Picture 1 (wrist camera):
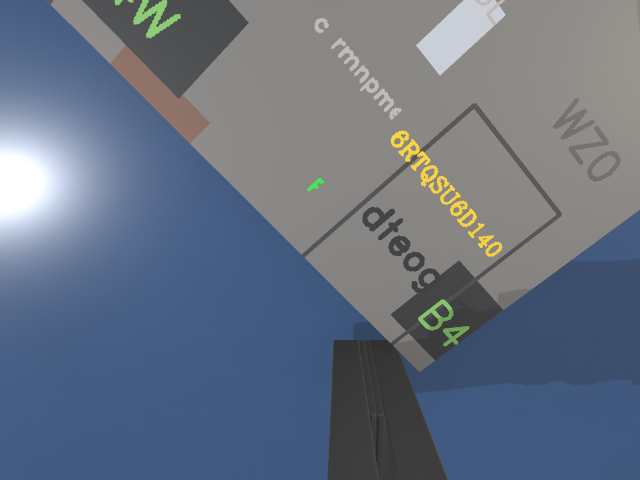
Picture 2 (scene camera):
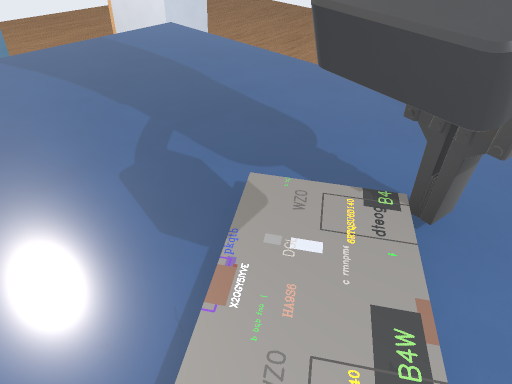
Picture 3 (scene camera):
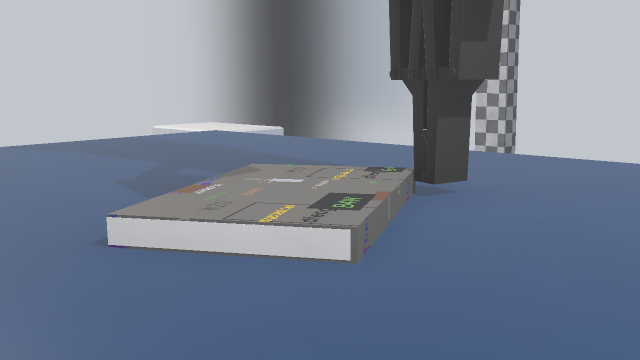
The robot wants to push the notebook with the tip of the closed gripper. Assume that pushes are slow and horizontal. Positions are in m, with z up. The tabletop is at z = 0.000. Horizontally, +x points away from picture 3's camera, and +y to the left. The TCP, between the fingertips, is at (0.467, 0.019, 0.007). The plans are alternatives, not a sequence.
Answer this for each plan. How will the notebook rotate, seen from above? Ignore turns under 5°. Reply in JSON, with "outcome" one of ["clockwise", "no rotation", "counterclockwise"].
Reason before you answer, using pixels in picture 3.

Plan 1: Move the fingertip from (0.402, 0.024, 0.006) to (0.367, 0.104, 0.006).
Center of mass: (290, 200)
Path: (458, 207) to (253, 227)
Looking along the push, its line passes 0.044 m left of the center of mass.
Pushing on the left turns it clockwise.
Answer: {"outcome": "clockwise"}

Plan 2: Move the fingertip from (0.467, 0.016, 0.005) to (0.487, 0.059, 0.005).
Center of mass: (290, 200)
Path: (446, 184) to (359, 179)
Looking along the push, its line passes 0.076 m right of the center of mass.
Pushing on the right turns it counterclockwise.
Answer: {"outcome": "counterclockwise"}

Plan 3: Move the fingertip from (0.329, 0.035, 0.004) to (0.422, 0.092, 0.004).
Center of mass: (290, 200)
Path: (469, 259) to (292, 203)
Looking along the push, its line passes 0.002 m right of the center of mass.
The fingertip meets that side 43° from head-on, so it slides along it, and the force ends up left of the center of mass.
That turns it clockwise.
Answer: {"outcome": "clockwise"}

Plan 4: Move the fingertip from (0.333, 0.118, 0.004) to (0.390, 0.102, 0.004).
Center of mass: (290, 200)
Path: (198, 258) to (265, 218)
The line of the push goes through the center of mass.
That leaves almost no lever to turn it.
Answer: {"outcome": "no rotation"}

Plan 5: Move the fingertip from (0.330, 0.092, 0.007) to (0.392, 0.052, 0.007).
Center of mass: (290, 200)
Path: (281, 250) to (390, 209)
Looking along the push, its line passes 0.049 m right of the center of mass.
Pushing on the right turns it counterclockwise.
Answer: {"outcome": "counterclockwise"}

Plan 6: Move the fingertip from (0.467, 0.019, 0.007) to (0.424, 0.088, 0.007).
Center of mass: (290, 200)
Path: (440, 180) to (302, 197)
Looking along the push, its line passes 0.001 m right of the center of mass.
The fingertip meets that side 48° from head-on, so it slides along it, and the force ends up right of the center of mass.
That turns it counterclockwise.
Answer: {"outcome": "counterclockwise"}

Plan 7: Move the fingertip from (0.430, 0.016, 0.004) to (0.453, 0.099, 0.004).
Center of mass: (290, 200)
Path: (463, 197) to (280, 191)
Looking along the push, its line passes 0.031 m right of the center of mass.
Pushing on the right turns it counterclockwise.
Answer: {"outcome": "counterclockwise"}

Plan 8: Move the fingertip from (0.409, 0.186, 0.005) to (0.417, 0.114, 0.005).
Center of mass: (290, 200)
Path: (67, 209) to (242, 203)
The line of the push goes through the center of mass.
That leaves almost no lever to turn it.
Answer: {"outcome": "no rotation"}
